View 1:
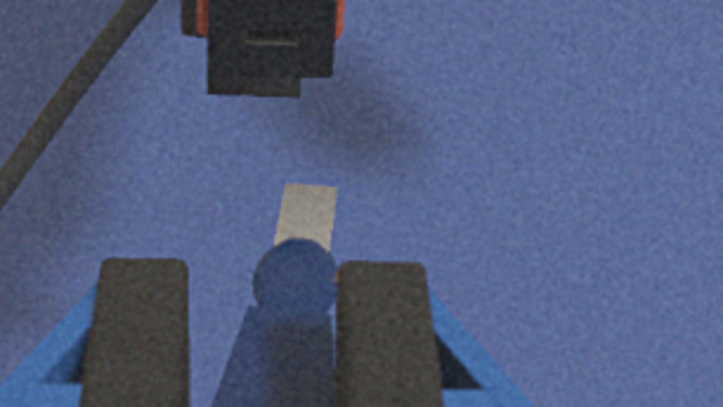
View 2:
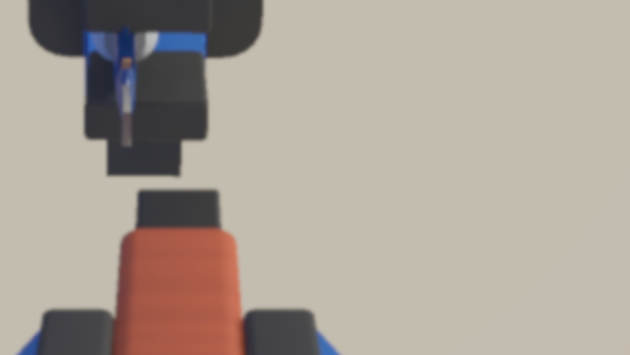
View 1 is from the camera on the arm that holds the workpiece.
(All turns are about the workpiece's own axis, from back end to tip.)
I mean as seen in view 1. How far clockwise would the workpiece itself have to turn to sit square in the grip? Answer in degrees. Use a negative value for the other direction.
0

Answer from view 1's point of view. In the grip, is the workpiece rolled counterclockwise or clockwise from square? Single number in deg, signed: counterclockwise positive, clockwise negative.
0

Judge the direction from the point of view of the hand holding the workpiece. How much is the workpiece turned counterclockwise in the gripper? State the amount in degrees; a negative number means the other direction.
0
